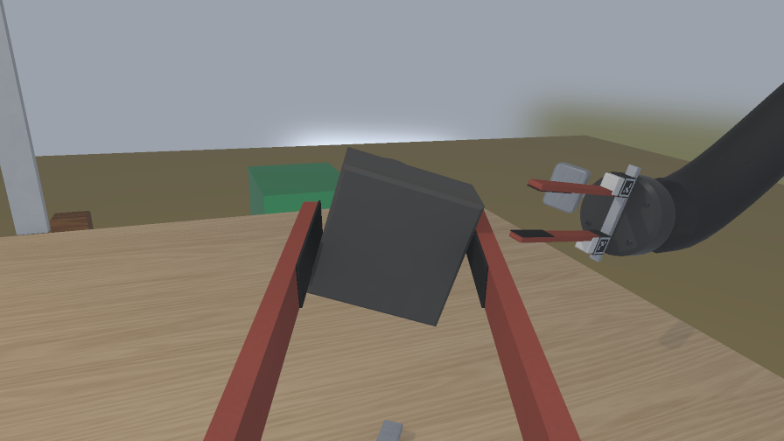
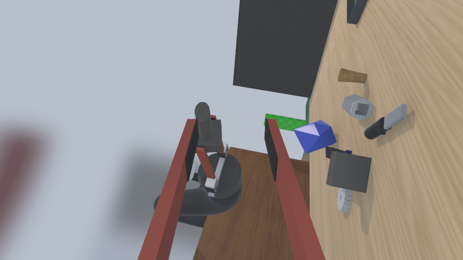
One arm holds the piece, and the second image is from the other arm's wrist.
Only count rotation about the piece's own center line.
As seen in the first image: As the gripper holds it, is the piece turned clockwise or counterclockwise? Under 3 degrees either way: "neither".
Clockwise
